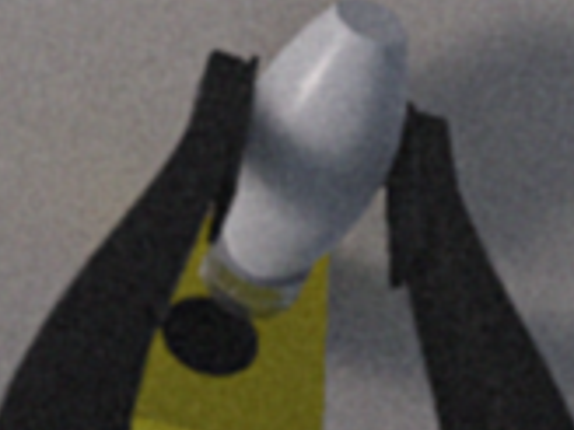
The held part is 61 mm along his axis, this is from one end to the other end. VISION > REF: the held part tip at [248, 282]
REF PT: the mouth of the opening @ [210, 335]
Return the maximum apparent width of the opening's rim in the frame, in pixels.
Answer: 103 px

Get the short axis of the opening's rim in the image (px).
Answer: 78 px

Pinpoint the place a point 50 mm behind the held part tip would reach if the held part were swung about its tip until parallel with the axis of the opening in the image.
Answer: [344, 78]

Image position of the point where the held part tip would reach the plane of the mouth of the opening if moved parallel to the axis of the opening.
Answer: [233, 314]

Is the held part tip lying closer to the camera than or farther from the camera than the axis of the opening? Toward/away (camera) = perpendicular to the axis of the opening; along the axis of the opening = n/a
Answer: Farther
